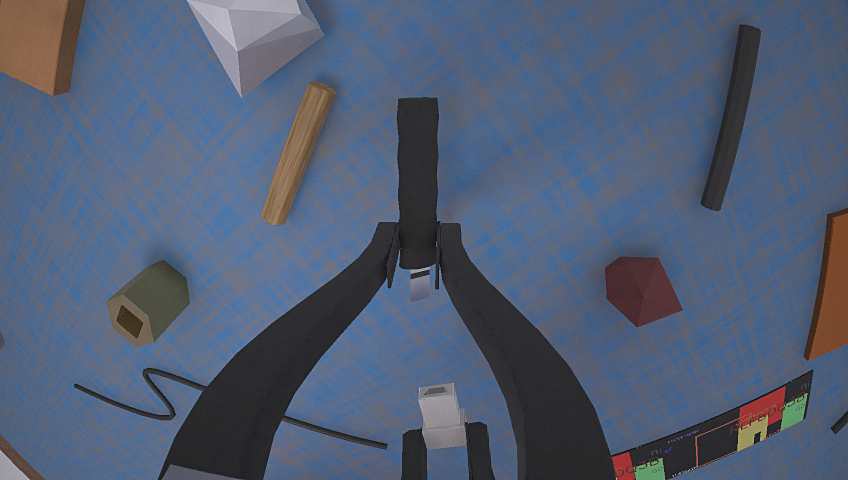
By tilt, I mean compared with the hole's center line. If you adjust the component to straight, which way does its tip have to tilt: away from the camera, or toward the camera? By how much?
Toward the camera, 3 degrees

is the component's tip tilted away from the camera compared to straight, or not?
yes

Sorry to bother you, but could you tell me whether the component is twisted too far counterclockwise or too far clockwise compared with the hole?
Counterclockwise

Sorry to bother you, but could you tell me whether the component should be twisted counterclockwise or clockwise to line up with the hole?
Clockwise

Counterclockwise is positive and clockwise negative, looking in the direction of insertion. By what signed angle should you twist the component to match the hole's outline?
-32°

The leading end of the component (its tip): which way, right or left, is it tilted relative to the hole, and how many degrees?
Left, 11°

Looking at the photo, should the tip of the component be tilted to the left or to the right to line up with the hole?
To the right.

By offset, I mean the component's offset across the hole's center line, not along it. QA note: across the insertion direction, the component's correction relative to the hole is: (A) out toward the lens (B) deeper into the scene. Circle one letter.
A
